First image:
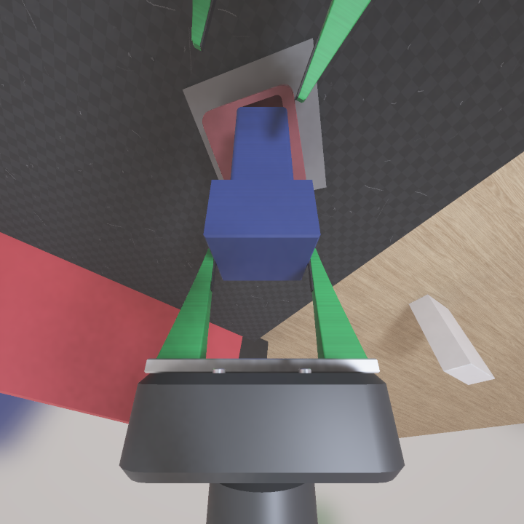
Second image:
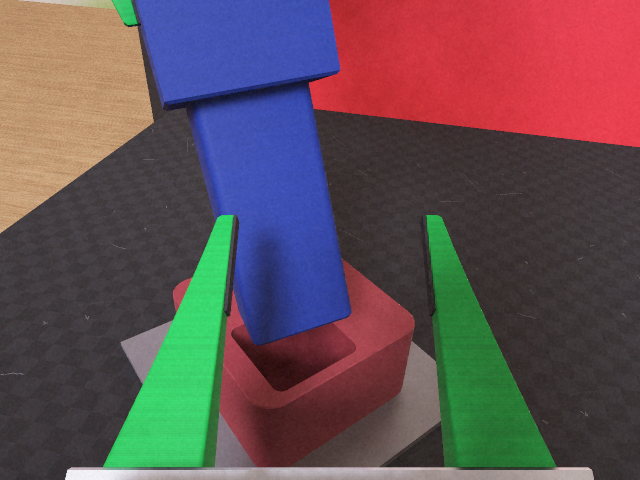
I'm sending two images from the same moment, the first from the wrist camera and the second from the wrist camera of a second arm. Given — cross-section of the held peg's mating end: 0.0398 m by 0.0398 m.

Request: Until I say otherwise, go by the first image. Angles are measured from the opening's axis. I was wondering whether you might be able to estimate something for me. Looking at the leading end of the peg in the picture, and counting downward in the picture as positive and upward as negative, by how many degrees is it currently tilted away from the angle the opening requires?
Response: -22°
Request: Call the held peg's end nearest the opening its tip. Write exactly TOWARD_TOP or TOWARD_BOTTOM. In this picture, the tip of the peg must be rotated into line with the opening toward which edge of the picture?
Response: TOWARD_BOTTOM
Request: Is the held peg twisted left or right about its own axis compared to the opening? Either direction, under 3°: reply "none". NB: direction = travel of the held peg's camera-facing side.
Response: Right
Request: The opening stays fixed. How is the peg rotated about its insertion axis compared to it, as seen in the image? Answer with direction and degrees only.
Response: clockwise 17 degrees
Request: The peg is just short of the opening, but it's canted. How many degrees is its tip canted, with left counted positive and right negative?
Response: +5°
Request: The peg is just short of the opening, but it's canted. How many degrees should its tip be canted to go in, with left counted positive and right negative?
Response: -5°
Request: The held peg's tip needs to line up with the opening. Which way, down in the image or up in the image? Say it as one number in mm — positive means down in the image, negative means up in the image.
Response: 0.0
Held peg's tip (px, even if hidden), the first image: (261, 131)
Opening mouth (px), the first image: (263, 128)
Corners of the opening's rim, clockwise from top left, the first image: (235, 109), (280, 93), (290, 146), (249, 157)
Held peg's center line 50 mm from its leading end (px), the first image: (261, 172)
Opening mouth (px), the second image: (293, 340)
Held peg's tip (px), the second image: (293, 314)
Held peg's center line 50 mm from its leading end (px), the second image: (266, 196)
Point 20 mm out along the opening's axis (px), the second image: (293, 305)
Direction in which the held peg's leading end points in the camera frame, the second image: [0.18, 0.94, 0.29]
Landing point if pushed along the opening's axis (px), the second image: (293, 340)
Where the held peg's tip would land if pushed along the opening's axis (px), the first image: (263, 128)
